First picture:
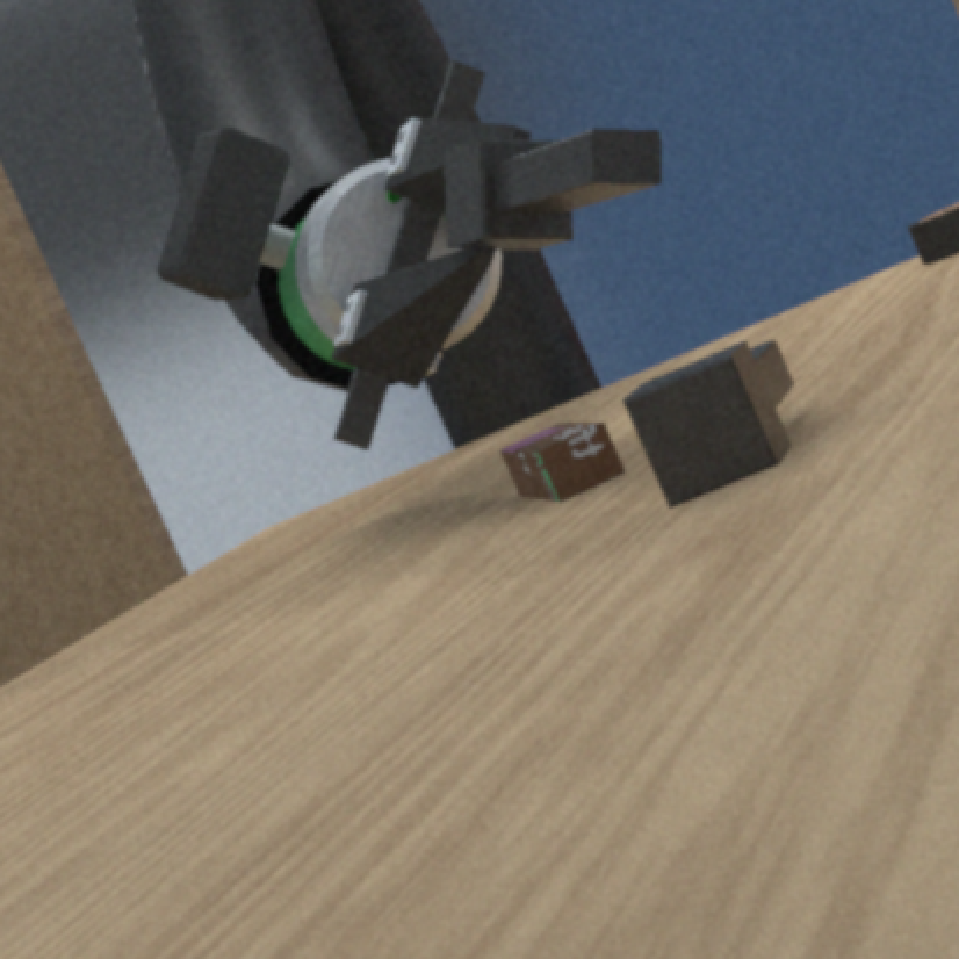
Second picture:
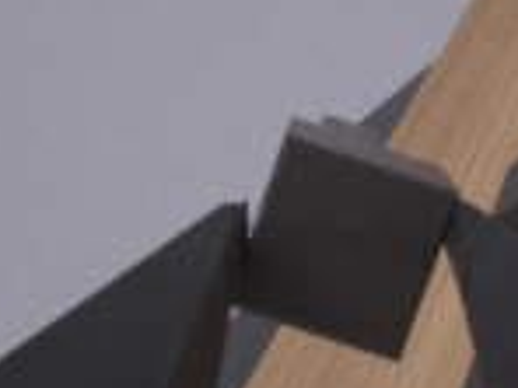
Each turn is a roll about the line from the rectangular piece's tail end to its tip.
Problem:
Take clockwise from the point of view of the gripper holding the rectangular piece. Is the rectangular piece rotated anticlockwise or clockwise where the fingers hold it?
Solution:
Clockwise
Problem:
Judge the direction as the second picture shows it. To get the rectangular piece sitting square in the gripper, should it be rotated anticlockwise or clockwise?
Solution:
Anticlockwise
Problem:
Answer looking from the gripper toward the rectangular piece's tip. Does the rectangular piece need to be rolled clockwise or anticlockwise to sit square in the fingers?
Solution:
Anticlockwise
